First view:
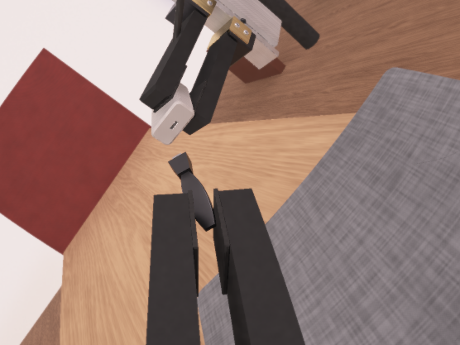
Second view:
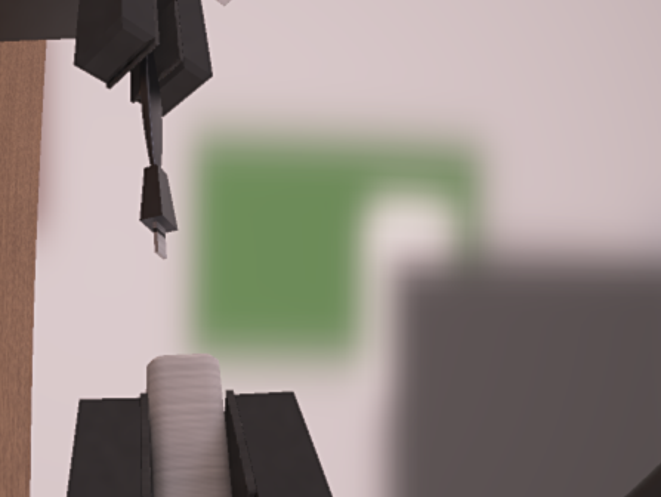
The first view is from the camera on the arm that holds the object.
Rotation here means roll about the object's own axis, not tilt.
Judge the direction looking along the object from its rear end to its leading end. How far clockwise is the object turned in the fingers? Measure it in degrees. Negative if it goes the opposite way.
-25
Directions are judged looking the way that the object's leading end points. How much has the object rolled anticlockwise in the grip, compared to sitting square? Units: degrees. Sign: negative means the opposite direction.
25
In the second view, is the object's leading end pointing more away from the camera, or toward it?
toward
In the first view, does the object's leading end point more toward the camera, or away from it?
away
